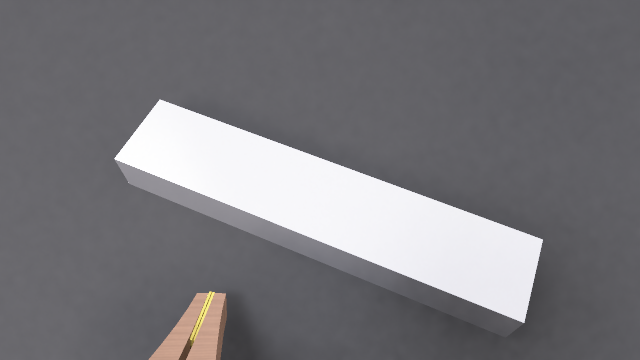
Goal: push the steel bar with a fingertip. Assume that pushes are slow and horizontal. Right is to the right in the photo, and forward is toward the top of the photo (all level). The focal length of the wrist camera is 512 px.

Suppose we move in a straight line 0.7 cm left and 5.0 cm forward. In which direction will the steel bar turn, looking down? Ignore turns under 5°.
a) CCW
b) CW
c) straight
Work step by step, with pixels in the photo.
The push goes from (212, 303) to (208, 146).
In the photo, it goes mostly up.
The center of mass is at (319, 209).
The push's line passes left of the center of mass.
Pushing up, left of the center of mass, turns it clockwise.
Answer: b

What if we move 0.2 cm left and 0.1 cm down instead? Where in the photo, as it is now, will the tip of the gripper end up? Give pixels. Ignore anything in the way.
(205, 305)
